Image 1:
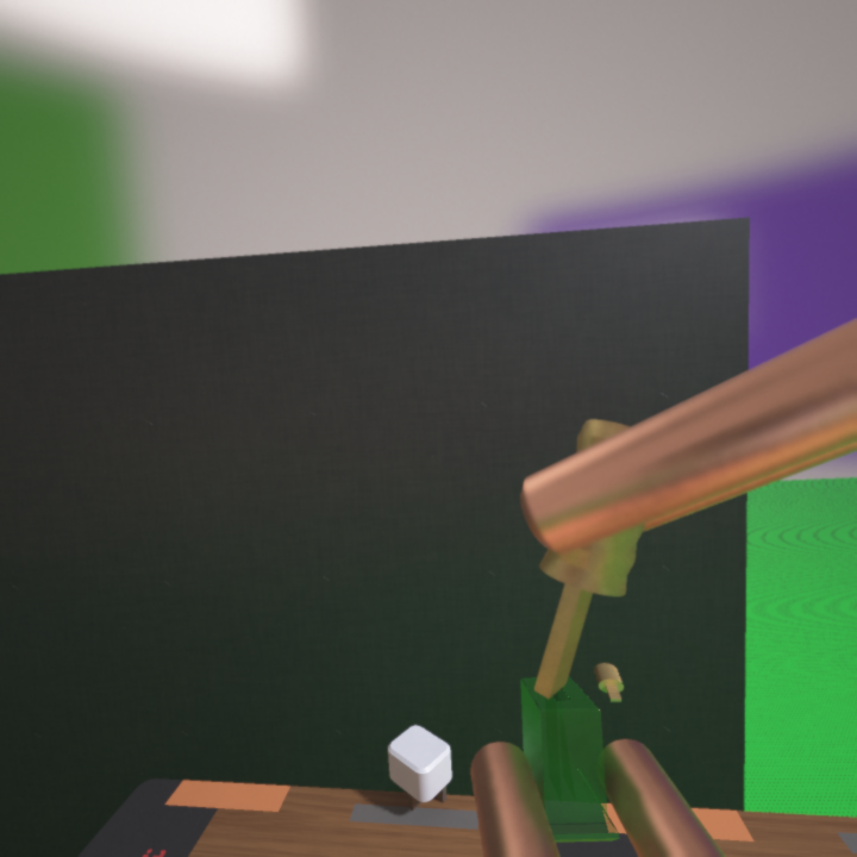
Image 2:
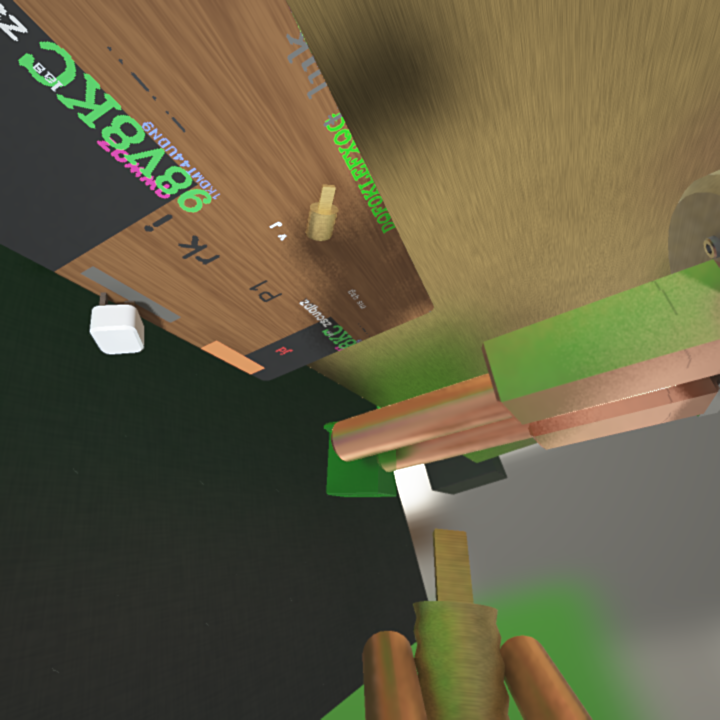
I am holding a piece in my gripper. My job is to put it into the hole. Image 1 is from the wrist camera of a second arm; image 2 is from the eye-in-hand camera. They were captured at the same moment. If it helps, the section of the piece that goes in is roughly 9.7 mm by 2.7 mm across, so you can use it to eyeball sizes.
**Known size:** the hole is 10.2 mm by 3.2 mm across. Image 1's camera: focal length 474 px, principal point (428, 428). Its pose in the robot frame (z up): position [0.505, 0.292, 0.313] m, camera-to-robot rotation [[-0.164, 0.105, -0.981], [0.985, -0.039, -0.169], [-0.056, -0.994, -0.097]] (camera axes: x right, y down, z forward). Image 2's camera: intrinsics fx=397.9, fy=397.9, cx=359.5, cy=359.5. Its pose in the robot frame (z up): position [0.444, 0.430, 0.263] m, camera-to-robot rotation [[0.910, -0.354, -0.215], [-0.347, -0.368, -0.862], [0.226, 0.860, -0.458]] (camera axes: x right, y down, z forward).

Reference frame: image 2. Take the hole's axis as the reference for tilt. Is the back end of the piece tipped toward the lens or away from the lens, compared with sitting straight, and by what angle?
Toward the lens, 19°
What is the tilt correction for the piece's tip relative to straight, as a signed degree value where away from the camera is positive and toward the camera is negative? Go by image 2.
-19°
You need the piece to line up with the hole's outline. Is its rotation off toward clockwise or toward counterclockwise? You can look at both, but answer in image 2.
It's off toward clockwise.
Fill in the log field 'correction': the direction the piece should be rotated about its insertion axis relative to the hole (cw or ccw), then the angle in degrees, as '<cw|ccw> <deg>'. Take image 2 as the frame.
ccw 34
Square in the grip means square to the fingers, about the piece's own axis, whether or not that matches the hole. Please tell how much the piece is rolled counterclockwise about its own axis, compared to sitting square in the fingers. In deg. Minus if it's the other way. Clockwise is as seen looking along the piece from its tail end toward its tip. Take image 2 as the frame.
0
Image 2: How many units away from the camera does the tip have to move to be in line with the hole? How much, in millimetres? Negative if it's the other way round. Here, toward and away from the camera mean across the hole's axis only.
4.0
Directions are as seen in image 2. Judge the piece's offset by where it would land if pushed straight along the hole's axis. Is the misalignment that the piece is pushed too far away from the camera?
No
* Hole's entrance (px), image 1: (557, 691)
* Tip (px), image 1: (550, 687)
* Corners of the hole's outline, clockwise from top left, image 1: (544, 683), (557, 683), (571, 700), (556, 700)
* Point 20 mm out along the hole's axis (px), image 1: (552, 599)
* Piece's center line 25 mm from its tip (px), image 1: (590, 551)
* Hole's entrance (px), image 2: (361, 495)
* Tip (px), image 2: (449, 531)
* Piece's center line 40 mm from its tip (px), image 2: (462, 705)
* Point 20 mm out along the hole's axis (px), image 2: (359, 563)
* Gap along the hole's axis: 10.1 mm
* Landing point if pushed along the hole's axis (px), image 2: (447, 496)
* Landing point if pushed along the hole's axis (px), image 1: (553, 750)
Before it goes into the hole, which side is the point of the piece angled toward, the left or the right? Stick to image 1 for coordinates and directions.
It's angled toward the left.
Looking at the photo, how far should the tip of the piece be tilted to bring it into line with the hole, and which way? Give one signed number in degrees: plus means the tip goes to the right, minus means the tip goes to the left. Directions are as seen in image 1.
19°
